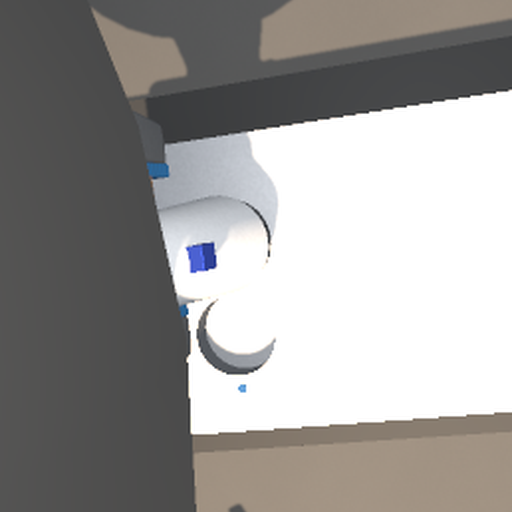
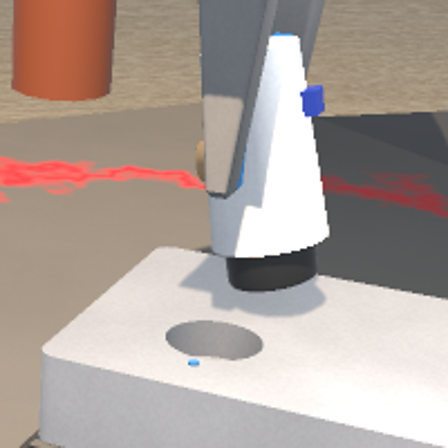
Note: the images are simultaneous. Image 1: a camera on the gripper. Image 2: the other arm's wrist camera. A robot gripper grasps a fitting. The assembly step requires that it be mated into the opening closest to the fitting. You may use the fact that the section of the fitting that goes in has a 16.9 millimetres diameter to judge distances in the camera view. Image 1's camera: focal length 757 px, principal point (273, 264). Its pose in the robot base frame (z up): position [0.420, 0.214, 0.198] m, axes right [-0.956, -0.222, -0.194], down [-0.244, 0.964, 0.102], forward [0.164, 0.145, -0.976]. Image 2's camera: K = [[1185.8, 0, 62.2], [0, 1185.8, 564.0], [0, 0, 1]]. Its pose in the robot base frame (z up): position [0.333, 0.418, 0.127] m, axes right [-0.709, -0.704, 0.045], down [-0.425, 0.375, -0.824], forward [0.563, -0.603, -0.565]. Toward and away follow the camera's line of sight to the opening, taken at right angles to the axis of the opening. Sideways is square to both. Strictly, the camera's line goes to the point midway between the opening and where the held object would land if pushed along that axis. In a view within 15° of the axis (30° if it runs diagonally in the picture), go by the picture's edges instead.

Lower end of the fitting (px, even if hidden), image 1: (235, 240)
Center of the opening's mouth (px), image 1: (235, 335)
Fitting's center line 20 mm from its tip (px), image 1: (184, 254)
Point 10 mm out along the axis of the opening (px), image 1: (223, 345)
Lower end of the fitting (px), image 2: (273, 277)
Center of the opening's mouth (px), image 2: (214, 340)
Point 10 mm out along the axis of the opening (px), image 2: (220, 287)
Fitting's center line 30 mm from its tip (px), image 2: (255, 113)
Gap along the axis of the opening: 5.9 mm
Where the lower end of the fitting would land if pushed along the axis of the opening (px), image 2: (269, 306)
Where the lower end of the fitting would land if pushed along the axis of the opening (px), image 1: (242, 238)
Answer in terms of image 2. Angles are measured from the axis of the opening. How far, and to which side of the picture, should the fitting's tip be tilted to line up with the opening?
14° to the left
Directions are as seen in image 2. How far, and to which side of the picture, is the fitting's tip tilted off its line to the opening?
14° to the right
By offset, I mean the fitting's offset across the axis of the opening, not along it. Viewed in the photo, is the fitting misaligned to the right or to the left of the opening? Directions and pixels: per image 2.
Right
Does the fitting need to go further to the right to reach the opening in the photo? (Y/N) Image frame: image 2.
N
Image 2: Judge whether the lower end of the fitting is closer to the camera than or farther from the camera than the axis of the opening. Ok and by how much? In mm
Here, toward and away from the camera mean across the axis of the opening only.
Farther, 18.8 mm
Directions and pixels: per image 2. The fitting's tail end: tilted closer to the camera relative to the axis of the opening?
No
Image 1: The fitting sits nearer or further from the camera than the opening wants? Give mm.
Nearer, 11.7 mm.
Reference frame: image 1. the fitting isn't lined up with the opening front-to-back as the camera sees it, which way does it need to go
back, away from the camera
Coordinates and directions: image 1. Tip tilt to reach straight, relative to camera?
14° away from the camera.
